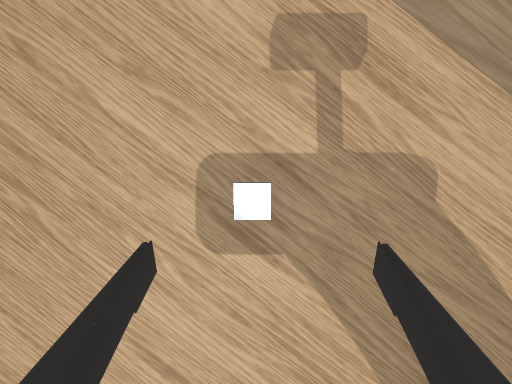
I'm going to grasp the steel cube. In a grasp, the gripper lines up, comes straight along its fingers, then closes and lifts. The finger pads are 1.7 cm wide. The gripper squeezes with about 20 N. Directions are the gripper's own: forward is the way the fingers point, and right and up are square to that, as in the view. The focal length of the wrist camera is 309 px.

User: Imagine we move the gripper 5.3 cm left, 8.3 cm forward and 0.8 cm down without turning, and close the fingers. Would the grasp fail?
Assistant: Yes
